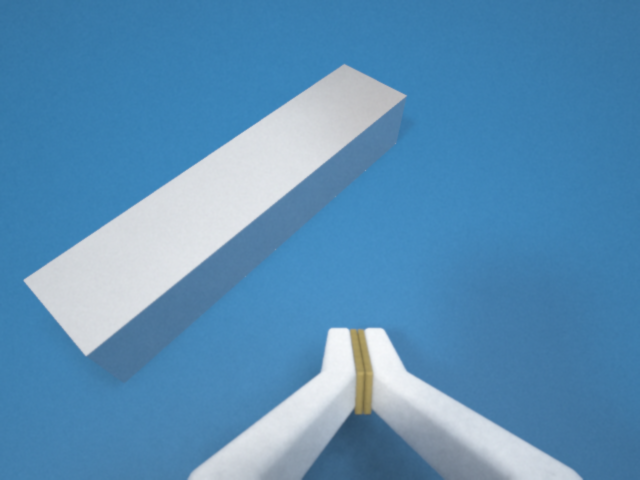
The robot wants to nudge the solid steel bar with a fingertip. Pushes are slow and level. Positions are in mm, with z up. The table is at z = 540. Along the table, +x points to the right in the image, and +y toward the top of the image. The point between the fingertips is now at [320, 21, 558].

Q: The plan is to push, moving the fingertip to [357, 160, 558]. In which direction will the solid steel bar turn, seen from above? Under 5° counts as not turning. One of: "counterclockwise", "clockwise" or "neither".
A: neither

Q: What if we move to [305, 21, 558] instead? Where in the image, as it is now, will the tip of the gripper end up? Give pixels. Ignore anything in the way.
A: [295, 347]
